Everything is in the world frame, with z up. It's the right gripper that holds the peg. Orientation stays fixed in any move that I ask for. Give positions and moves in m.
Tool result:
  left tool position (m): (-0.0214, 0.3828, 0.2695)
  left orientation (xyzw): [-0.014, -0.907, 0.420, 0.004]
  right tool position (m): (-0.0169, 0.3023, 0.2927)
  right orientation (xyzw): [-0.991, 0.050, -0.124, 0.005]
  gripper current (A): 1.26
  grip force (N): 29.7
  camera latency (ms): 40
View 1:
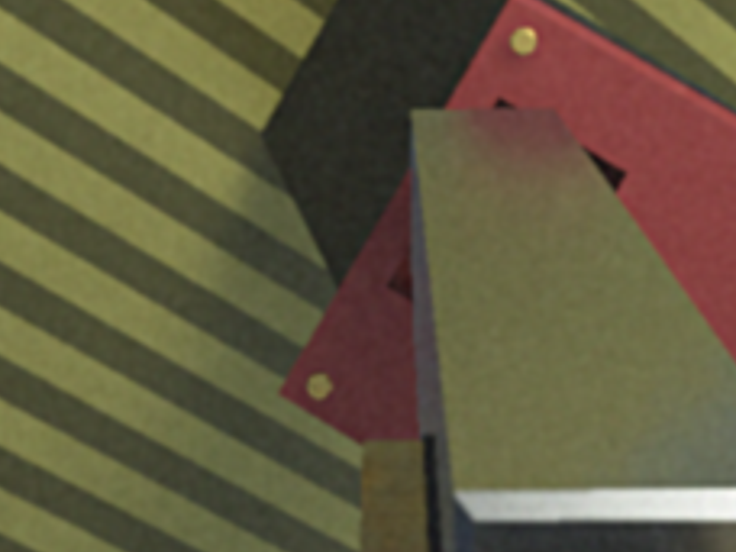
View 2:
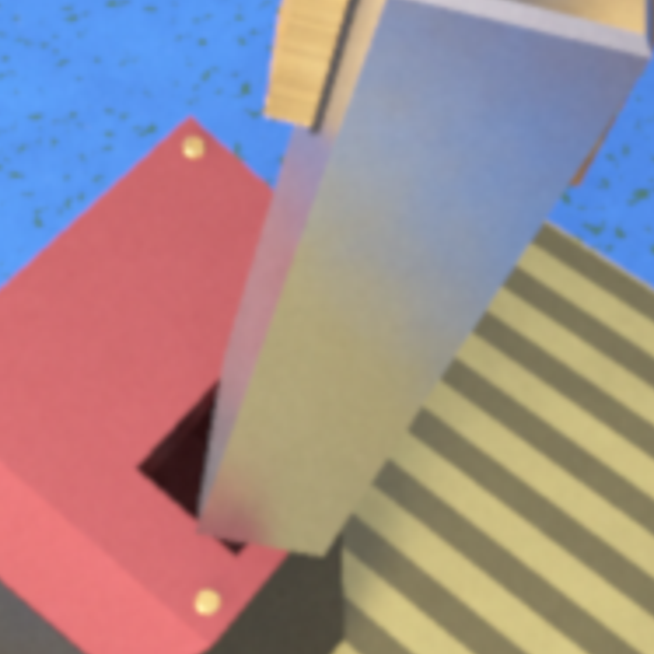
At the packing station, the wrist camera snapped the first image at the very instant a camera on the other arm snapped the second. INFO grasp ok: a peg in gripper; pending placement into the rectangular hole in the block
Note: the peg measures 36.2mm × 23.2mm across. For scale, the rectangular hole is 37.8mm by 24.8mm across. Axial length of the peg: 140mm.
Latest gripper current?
1.26 A
